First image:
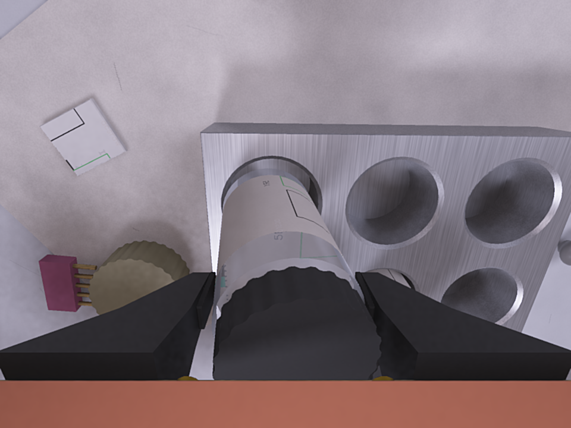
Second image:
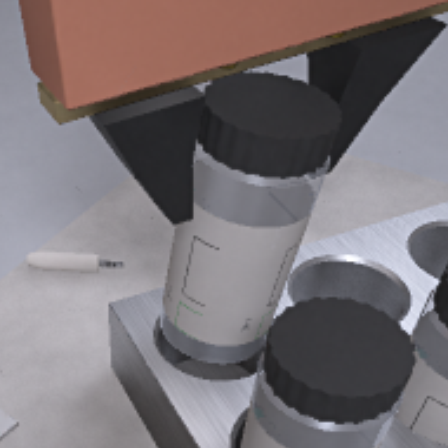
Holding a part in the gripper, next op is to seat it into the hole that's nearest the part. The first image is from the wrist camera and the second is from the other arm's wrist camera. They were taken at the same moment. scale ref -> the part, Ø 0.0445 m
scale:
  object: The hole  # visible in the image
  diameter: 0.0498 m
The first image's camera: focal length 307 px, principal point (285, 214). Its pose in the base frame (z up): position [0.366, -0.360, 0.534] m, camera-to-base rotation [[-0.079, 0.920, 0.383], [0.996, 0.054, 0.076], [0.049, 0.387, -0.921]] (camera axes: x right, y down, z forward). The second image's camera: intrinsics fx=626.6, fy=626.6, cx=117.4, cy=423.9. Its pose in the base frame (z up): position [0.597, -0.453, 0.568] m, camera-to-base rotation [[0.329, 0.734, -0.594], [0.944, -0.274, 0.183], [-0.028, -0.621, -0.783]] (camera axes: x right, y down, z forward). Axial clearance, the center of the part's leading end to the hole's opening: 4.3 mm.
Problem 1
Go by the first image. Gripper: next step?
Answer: Swing the part's tail end 5.4° left and 3.0° to the near side, pivoting on its leading end. Shift the part 2.7 mm right. Then push it straight in.
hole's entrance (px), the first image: (272, 206)
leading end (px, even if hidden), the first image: (267, 208)
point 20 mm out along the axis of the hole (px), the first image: (272, 221)
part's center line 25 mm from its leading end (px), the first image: (271, 232)
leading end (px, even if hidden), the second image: (211, 328)
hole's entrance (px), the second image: (216, 334)
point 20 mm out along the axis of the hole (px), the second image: (221, 297)
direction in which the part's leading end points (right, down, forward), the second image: [-0.08, 0.61, 0.79]
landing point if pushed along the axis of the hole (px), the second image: (211, 335)
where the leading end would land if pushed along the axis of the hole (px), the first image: (267, 205)
